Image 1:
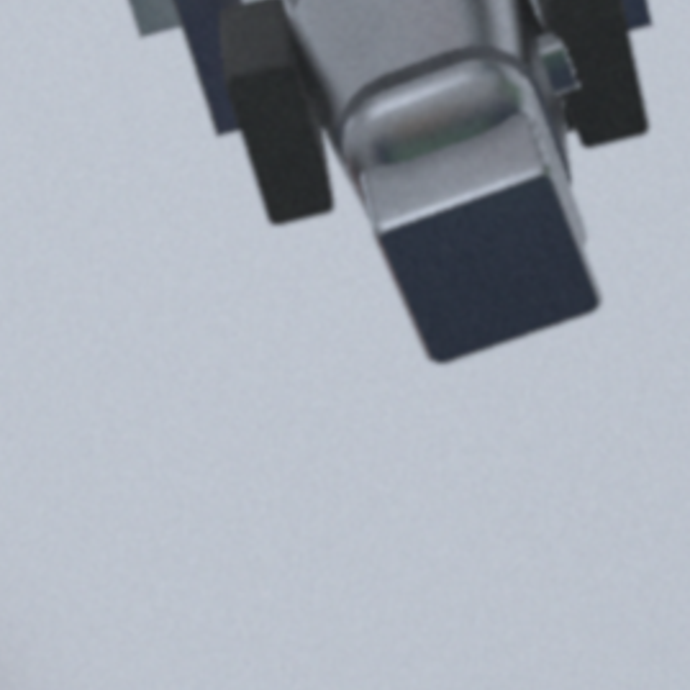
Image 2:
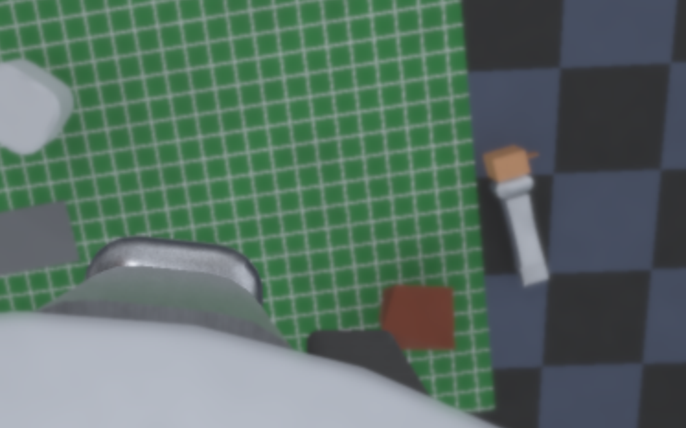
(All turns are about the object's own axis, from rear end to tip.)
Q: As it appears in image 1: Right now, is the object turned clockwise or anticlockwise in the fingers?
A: anticlockwise
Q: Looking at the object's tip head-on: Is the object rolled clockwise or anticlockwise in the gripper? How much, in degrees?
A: anticlockwise, 6.1 degrees
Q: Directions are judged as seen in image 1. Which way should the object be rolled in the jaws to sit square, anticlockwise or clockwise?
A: clockwise
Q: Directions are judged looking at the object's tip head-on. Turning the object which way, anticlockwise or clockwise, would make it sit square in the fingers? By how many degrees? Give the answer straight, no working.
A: clockwise, 6.1 degrees
